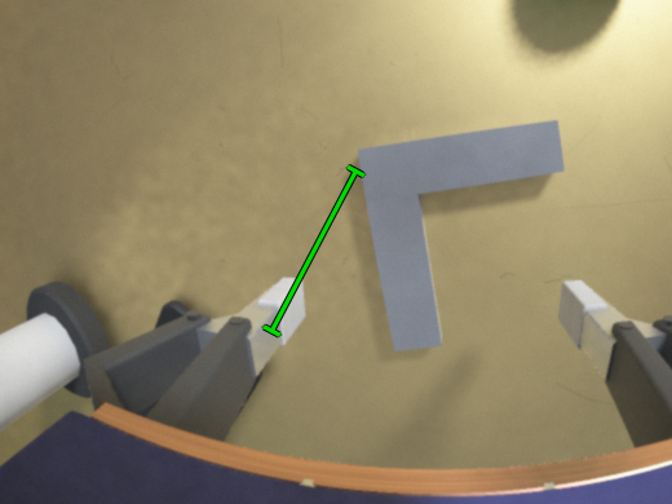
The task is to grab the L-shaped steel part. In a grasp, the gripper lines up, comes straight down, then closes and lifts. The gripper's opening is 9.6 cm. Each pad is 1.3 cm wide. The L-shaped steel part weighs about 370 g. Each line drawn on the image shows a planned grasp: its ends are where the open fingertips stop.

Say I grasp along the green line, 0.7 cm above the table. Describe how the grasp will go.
A finger hits the L-shaped steel part on the way in.
